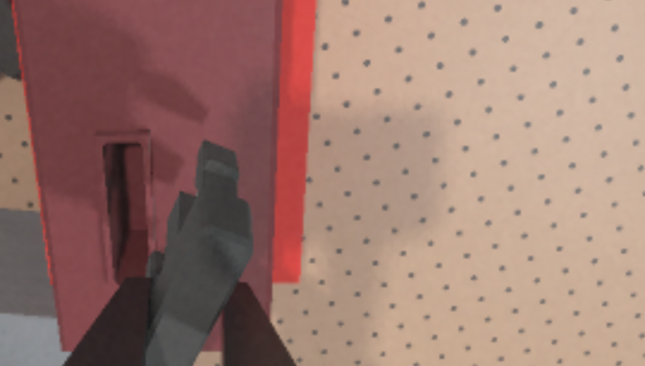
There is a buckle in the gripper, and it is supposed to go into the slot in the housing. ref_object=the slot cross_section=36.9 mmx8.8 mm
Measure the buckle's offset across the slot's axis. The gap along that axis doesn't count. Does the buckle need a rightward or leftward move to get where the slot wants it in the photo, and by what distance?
Leftward, 13.4 mm
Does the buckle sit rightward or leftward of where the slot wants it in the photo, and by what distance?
Rightward, 13.4 mm
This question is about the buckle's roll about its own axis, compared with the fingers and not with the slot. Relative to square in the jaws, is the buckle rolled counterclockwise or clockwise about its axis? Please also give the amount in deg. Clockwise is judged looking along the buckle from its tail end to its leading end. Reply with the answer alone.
clockwise, 20°
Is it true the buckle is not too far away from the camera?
Yes
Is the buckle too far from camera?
No
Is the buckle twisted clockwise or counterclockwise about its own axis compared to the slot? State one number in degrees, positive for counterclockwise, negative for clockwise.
-24
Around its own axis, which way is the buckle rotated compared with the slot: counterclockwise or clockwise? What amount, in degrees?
clockwise, 24°
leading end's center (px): [190, 209]
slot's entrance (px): [127, 217]
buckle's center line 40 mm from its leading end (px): [185, 318]
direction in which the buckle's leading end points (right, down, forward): [0.02, -0.61, 0.79]
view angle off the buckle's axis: 29°
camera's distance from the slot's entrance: 21.0 cm
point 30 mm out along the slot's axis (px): [115, 292]
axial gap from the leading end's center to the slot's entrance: 8.3 mm
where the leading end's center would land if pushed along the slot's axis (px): [191, 190]
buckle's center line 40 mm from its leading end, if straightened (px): [183, 318]
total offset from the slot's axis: 16.0 mm
